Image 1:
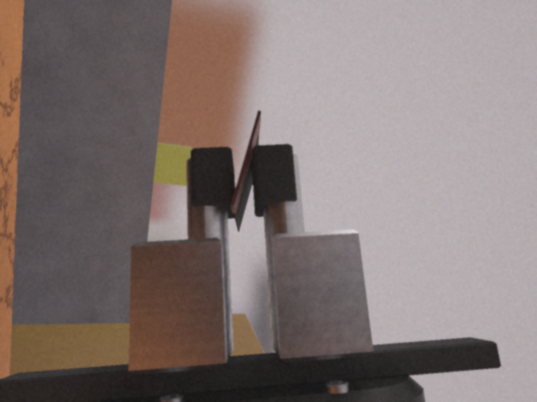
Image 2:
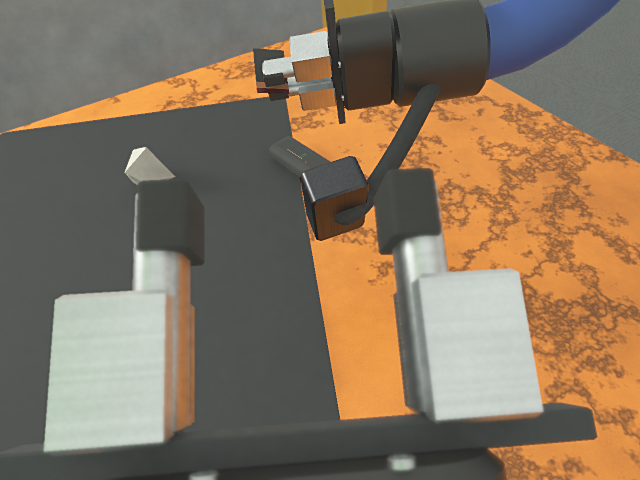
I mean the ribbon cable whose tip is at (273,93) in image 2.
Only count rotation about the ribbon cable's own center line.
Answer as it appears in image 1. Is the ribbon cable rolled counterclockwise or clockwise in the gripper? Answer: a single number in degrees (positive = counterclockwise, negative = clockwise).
-18

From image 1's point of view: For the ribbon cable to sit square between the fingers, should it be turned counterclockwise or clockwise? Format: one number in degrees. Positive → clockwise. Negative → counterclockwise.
-18

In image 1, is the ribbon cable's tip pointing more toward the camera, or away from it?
Toward

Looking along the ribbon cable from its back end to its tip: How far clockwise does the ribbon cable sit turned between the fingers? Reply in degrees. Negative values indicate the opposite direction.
-18
